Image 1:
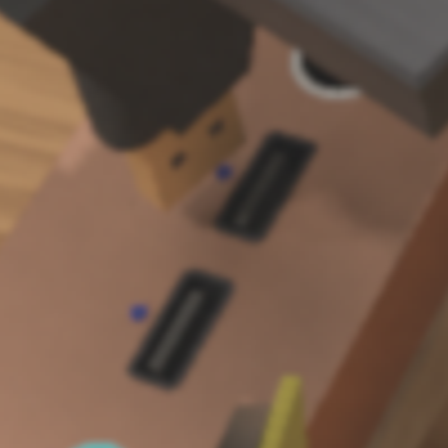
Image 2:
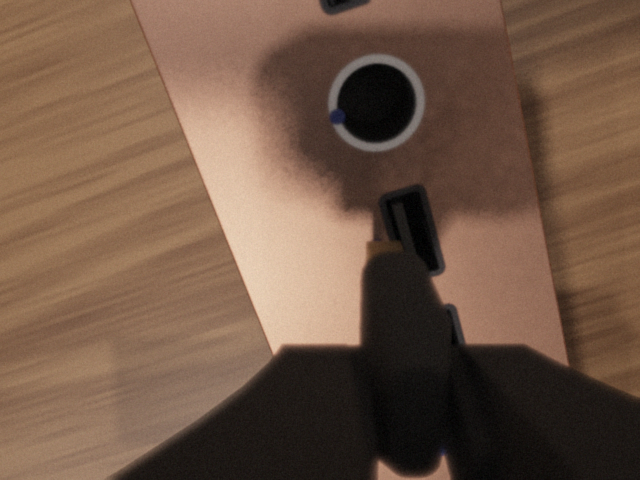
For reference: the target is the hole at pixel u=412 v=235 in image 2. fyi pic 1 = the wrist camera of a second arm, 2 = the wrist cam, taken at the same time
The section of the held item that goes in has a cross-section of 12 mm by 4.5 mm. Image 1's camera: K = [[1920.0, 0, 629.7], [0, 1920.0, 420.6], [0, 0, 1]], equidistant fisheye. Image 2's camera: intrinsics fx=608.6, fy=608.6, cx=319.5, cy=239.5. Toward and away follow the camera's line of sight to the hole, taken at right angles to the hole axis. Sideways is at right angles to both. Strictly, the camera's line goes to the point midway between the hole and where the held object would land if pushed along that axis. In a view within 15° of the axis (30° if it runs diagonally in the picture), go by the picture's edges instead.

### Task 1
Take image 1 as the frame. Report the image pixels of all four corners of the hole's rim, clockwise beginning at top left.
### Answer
(272, 136), (311, 147), (258, 237), (219, 225)

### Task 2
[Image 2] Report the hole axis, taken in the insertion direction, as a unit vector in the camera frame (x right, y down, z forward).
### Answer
[0.00, -0.38, 0.93]

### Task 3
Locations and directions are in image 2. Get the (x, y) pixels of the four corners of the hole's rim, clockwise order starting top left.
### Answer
(384, 199), (419, 189), (440, 269), (406, 278)

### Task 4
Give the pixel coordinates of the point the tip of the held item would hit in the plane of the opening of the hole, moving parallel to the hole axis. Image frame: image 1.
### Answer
(205, 195)

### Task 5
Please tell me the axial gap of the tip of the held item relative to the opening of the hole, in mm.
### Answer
4.9 mm

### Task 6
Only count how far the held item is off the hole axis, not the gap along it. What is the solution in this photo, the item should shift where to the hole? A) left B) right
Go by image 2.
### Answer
B

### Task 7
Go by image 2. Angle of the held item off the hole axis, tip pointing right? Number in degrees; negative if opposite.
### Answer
-1

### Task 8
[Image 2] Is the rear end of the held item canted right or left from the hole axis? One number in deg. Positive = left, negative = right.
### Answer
-1

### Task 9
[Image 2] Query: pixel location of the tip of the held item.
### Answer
(381, 282)

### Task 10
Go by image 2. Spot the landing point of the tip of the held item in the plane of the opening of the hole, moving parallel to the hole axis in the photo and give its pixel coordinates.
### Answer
(378, 267)

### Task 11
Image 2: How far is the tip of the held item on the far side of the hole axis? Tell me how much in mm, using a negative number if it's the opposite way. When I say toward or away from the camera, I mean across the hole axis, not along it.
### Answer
3.3

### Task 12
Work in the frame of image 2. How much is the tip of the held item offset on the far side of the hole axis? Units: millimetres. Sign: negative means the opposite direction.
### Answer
3.3

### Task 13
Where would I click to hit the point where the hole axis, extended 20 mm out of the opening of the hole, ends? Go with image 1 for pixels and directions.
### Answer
(222, 68)

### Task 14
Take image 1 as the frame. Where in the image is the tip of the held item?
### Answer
(193, 168)

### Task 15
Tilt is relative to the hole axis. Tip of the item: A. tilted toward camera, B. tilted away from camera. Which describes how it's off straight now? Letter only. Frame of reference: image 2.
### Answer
B

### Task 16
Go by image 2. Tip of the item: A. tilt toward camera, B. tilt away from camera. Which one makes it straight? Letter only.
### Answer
A

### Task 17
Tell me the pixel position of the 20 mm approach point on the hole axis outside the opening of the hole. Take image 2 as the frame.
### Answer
(438, 304)

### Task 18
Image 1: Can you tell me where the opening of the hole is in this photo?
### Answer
(265, 185)

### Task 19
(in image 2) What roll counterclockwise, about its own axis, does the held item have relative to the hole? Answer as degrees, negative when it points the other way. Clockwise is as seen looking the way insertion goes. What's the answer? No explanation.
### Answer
-17

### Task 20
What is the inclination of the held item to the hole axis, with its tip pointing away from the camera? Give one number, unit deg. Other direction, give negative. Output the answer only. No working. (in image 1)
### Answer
-2

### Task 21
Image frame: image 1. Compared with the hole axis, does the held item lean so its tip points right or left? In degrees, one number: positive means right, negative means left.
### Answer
-3

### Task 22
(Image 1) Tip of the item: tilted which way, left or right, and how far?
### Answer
3° to the left

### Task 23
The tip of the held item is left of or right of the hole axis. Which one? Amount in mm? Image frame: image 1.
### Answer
Left, 6.4 mm

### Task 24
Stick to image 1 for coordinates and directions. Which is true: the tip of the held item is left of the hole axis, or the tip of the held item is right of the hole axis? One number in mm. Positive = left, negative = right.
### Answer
6.4
